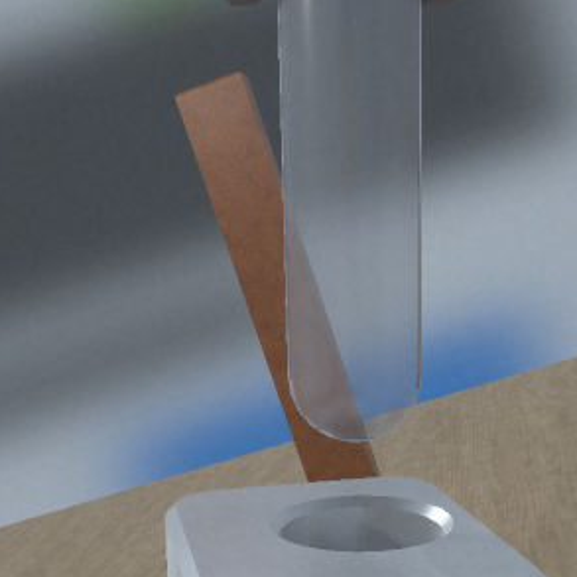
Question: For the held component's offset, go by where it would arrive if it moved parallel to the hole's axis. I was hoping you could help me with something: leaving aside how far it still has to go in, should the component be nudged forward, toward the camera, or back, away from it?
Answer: forward

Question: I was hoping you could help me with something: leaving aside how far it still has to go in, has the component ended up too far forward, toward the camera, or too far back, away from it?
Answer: back

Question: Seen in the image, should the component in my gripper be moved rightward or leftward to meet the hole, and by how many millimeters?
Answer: Rightward, 1 mm

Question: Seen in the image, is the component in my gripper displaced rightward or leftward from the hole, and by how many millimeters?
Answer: Leftward, 1 mm

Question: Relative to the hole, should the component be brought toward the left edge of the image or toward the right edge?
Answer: It should be brought toward the right edge.
